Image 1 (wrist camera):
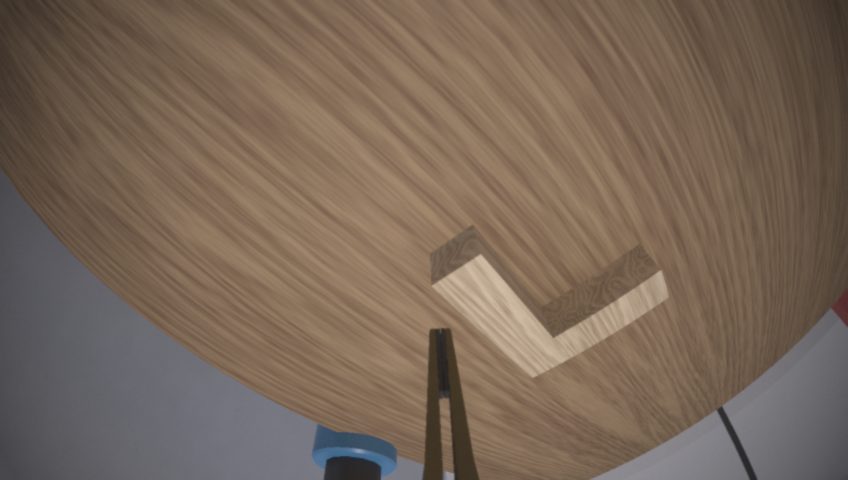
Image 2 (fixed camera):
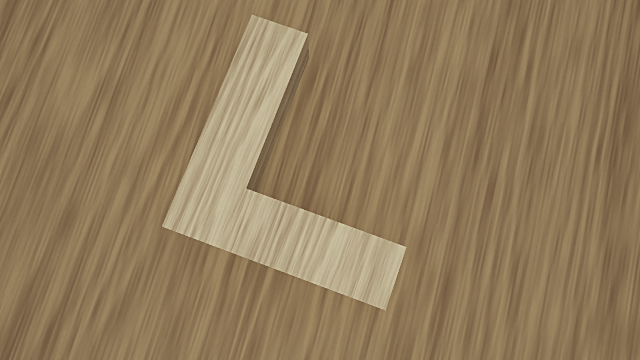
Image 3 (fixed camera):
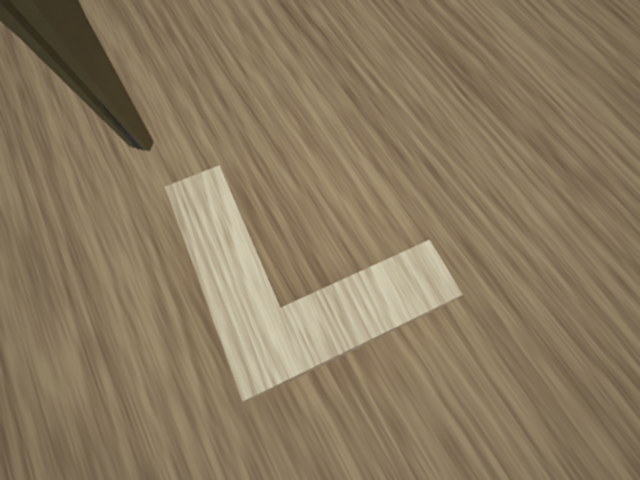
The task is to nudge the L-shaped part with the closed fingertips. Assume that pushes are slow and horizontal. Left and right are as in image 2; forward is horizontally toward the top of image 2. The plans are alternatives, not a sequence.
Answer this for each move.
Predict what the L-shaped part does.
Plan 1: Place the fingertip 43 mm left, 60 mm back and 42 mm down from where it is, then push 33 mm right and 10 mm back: It slides along with almost no turn.
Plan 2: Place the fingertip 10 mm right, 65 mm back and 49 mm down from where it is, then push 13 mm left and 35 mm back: It slides along with almost no turn.
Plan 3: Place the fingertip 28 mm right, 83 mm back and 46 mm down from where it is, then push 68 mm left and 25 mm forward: It slides along with almost no turn.
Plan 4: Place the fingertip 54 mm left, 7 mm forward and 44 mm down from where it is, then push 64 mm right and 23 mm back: It slides, and turns clockwise by about 15° (seen from above).
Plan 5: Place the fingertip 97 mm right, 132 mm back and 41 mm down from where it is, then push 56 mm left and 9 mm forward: It slides, and turns clockwise by about 10° (seen from above).
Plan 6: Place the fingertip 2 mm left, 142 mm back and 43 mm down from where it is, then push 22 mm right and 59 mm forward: It slides, and turns counterclockwise by about 15° (seen from above).
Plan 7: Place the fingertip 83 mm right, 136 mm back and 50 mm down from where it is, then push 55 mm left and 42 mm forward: It slides along with almost no turn.
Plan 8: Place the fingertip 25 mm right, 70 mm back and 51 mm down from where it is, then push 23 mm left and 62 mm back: It slides, and turns clockwise by about 30° (seen from above).
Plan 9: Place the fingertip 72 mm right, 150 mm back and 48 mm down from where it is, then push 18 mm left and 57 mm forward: It slides, and turns counterclockwise by about 15° (seen from above).
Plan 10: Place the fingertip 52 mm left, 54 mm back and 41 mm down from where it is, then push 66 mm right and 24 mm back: It slides along with almost no turn.
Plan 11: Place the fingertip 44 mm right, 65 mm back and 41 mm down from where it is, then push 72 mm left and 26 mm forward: It slides, and turns counterclockwise by about 30° (seen from above).
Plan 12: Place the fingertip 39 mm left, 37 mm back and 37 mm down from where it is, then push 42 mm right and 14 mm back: It slides, and turns clockwise by about 15° (seen from above).
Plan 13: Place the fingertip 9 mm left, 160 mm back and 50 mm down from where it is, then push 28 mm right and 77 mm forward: It slides, and turns counterclockwise by about 15° (seen from above).
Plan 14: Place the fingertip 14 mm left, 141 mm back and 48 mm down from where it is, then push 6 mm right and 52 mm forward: It slides, and turns clockwise by about 10° (seen from above).
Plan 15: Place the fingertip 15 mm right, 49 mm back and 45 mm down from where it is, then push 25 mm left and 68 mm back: It slides along with almost no turn.
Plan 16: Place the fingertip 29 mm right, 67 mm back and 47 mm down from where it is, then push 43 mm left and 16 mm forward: It slides, and turns counterclockwise by about 15° (seen from above).
